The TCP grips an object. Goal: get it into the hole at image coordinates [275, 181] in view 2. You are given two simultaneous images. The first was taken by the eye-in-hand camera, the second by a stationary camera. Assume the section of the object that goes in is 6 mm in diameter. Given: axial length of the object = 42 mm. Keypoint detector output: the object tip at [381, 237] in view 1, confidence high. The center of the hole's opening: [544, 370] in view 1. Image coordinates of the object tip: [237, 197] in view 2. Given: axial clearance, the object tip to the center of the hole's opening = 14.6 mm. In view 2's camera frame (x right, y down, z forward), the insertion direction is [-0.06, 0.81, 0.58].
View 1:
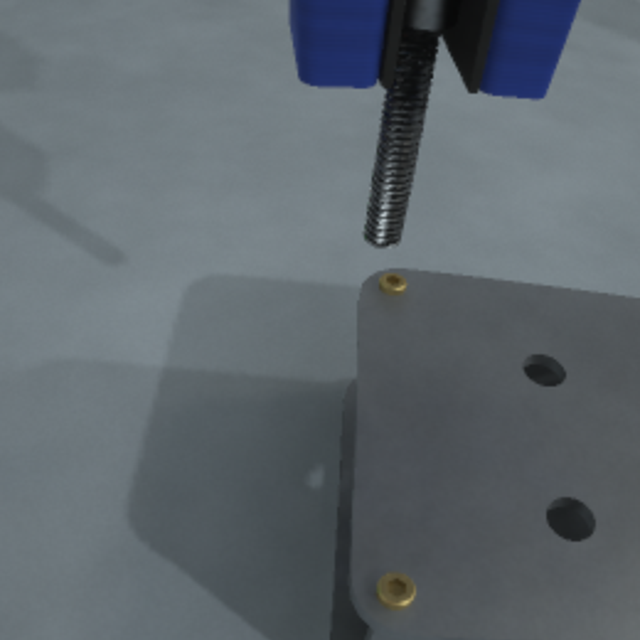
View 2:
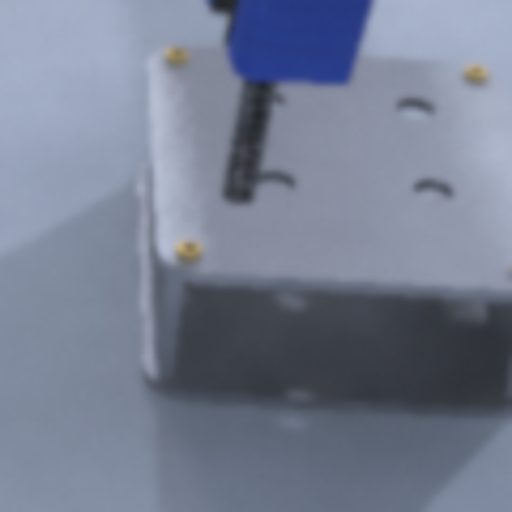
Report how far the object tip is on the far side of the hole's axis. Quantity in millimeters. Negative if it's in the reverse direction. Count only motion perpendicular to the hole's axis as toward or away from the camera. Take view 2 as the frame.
-29

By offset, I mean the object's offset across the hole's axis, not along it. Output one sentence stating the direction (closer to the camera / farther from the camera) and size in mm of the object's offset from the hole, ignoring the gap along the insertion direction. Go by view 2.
The object is 29 mm closer to the camera.

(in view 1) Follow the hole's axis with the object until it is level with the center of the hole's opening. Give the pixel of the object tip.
[370, 310]

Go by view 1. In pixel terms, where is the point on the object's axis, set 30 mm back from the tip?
[412, 61]

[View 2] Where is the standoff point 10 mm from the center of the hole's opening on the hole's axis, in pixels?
[282, 134]

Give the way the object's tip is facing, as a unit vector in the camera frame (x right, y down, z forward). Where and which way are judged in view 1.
[-0.05, 0.63, 0.77]

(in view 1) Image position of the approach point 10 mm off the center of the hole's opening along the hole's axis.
[562, 323]

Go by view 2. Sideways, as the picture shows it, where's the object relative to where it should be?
Too far left

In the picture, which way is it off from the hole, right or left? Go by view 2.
left

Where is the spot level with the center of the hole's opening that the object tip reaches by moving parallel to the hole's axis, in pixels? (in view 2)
[228, 268]

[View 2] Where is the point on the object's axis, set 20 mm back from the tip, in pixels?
[258, 93]

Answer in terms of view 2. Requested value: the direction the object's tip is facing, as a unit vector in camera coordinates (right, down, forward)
[-0.12, 0.81, 0.57]

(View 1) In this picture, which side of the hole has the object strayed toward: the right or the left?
It has strayed toward the left.
